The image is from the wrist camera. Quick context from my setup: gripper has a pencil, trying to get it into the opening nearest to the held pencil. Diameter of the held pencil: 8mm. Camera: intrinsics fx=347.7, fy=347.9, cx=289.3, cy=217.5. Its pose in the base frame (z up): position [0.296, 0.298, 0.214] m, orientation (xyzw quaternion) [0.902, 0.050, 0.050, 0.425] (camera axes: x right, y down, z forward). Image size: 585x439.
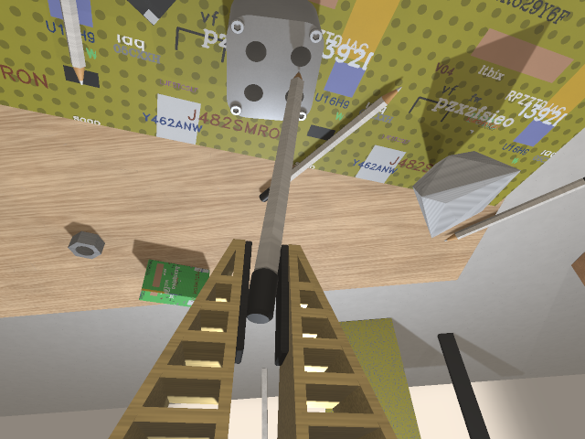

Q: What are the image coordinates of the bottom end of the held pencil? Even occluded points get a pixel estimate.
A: [299, 72]

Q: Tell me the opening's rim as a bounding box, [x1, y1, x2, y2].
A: [290, 46, 311, 66]

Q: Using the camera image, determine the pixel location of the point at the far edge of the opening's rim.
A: [302, 66]

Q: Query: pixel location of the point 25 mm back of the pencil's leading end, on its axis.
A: [295, 95]

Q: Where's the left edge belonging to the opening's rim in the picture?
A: [290, 58]

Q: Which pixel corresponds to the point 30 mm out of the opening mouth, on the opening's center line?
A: [305, 86]

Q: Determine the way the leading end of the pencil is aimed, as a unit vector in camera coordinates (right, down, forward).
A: [0.09, -0.74, 0.66]

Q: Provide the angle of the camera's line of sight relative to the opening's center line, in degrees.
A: 26°

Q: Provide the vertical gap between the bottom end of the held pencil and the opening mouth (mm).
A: 0.8 mm

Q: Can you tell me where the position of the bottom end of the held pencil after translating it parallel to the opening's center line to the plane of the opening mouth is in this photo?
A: [298, 71]

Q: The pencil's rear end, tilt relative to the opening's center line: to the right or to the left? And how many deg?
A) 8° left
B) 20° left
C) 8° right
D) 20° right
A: A

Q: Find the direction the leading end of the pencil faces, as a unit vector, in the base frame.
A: [0.15, -0.02, -0.99]

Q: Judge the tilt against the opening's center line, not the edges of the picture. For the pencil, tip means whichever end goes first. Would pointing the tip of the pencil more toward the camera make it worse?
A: No

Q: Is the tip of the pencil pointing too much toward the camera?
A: No

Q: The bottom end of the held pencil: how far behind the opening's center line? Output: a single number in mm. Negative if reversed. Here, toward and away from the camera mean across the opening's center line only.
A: +7.8

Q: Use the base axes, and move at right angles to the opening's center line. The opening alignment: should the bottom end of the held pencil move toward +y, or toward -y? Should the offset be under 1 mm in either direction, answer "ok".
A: +y

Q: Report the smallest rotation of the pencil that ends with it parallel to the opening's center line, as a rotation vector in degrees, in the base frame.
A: [1, 8, 0]
